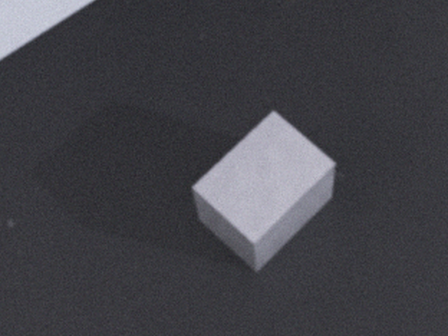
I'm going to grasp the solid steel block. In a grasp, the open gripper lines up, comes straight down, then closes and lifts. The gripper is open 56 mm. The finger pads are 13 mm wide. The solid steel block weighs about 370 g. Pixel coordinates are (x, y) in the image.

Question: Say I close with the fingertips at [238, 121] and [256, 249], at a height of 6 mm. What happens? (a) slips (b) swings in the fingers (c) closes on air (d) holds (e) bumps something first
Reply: e
